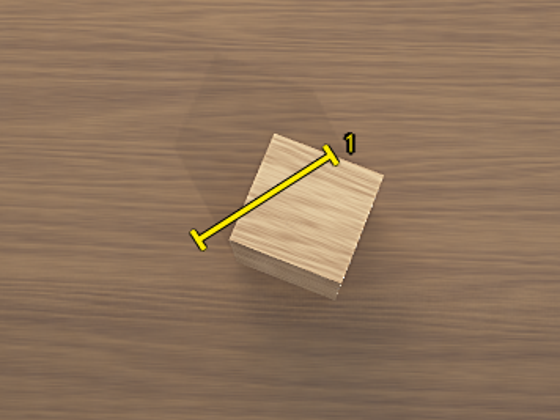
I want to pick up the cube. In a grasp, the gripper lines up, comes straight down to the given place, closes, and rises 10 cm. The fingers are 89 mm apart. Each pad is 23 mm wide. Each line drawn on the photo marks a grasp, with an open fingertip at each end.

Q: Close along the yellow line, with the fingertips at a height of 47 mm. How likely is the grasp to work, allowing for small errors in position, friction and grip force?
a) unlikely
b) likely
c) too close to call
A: a
